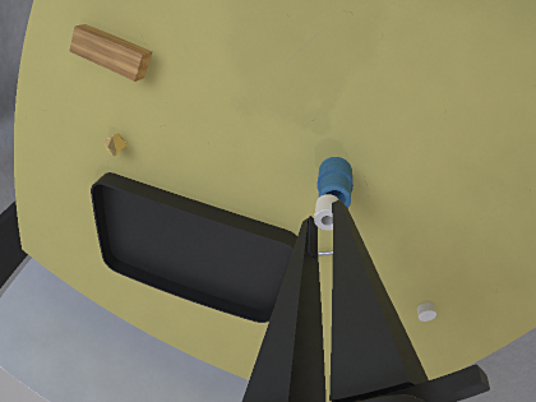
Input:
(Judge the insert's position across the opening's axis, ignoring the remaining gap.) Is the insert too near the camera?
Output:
Yes
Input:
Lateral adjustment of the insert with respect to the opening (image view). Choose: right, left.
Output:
Right
